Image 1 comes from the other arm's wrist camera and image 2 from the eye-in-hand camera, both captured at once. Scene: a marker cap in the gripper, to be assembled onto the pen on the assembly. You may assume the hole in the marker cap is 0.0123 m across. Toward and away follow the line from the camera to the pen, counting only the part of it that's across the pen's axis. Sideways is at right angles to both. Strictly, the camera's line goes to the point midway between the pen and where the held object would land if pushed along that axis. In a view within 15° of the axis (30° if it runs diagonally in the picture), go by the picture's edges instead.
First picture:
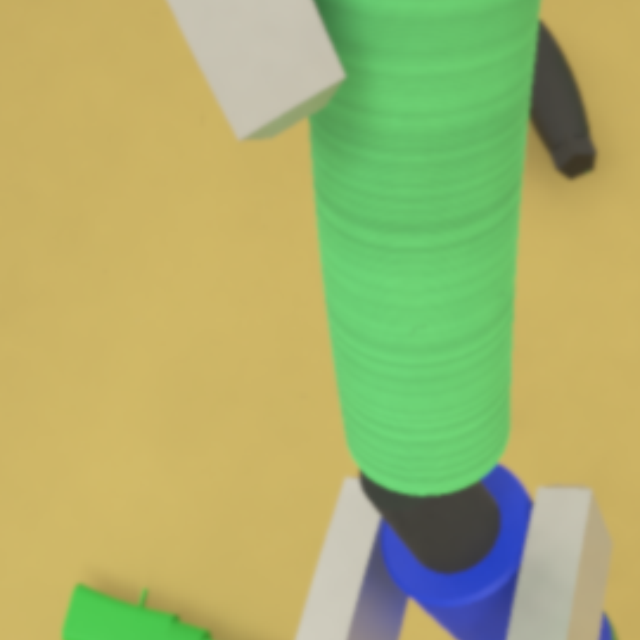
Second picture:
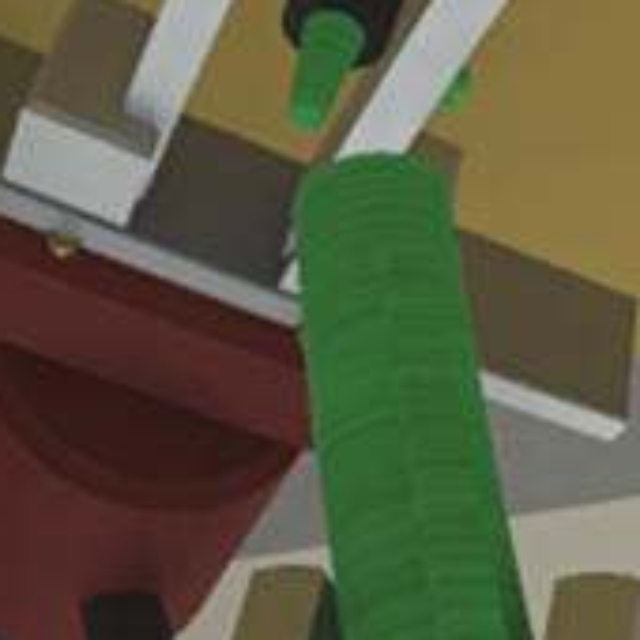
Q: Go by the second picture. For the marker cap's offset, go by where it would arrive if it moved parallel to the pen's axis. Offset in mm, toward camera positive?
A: -4.8 mm
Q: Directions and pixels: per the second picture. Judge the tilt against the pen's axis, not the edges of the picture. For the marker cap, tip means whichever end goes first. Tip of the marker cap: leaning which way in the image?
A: Left
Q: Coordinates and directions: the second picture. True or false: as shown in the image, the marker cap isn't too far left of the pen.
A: True
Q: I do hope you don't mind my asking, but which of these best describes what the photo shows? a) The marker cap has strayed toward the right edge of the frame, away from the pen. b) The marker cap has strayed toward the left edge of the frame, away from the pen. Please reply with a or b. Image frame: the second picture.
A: a
